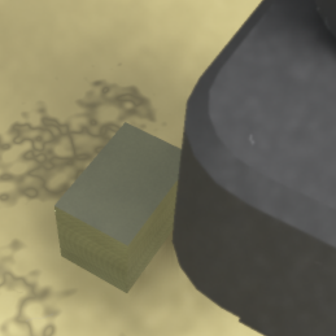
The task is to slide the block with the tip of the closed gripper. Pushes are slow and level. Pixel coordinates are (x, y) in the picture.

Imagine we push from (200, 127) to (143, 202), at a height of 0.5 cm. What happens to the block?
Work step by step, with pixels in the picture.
In the picture, it goes mostly down.
The center of mass is at (126, 207). Projected to the push's height, it's at (126, 224).
The push's line passes through the center of mass.
Pushing down, through the center of mass, slides it with almost no turn.
Answer: It slides along with almost no turn.
